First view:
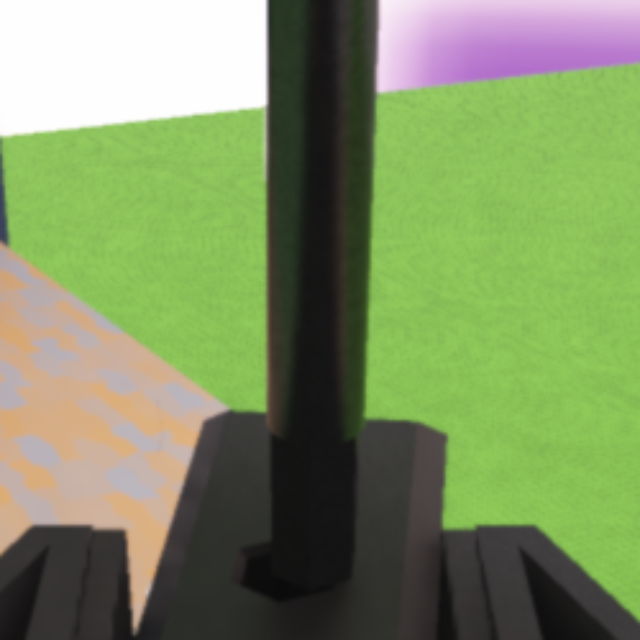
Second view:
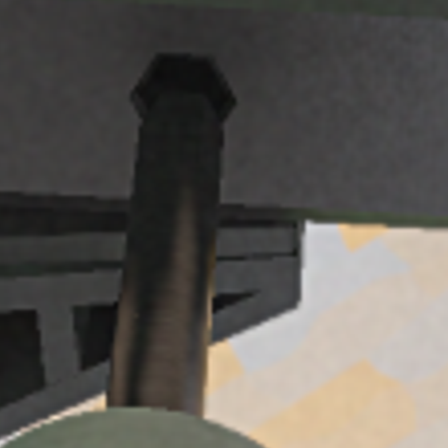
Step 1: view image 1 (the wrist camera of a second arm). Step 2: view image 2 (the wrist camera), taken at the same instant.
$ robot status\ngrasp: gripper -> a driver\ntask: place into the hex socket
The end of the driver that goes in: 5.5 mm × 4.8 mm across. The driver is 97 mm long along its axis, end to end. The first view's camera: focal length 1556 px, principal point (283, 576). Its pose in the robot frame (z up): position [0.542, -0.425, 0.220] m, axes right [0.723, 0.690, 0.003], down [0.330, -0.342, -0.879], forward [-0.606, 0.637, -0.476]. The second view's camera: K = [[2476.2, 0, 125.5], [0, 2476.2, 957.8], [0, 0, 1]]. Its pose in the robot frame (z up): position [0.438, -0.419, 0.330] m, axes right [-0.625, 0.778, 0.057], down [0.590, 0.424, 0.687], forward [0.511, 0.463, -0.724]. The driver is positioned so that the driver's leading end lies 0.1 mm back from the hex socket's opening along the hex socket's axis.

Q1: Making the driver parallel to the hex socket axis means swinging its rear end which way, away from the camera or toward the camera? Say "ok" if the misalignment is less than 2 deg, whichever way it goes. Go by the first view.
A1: ok
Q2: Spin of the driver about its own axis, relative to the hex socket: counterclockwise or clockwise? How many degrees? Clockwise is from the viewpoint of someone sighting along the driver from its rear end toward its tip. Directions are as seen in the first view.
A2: 0 deg
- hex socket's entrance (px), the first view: (285, 568)
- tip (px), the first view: (313, 567)
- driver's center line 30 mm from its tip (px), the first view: (321, 60)
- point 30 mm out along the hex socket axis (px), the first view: (287, 62)
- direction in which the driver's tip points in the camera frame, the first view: [0.00, 0.82, 0.57]
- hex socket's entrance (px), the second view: (183, 99)
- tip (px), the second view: (182, 125)
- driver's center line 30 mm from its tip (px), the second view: (159, 365)
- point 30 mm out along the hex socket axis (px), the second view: (159, 338)
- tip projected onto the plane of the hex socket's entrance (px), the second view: (182, 124)
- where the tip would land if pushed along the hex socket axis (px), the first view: (313, 569)
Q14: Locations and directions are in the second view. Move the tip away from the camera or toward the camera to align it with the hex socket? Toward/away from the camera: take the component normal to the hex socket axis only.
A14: toward
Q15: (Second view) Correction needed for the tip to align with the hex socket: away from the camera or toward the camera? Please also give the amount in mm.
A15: toward, 2 mm
